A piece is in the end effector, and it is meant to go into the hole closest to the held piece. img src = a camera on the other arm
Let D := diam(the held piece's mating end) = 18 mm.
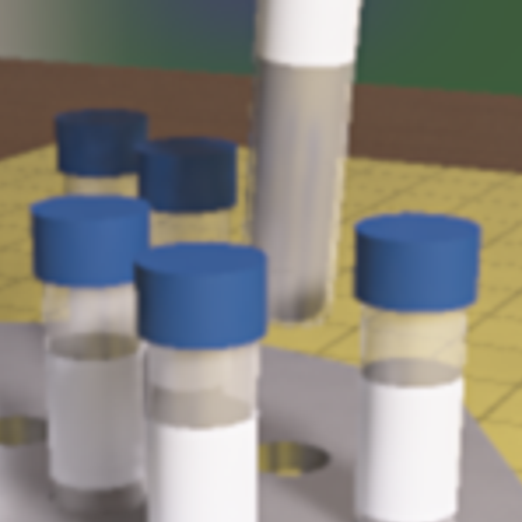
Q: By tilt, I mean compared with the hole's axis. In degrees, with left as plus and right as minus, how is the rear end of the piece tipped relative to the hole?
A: -3.2°
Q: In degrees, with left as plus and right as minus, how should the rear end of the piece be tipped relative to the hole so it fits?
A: +3.2°
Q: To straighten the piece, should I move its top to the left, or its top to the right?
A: Top to the left
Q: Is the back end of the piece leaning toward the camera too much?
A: Yes
